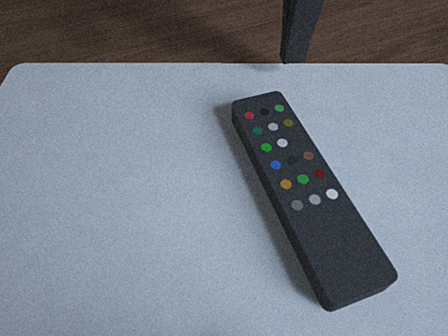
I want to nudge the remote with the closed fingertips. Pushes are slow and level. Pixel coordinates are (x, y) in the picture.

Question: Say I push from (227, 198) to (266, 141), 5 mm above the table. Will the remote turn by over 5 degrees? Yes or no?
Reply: Yes
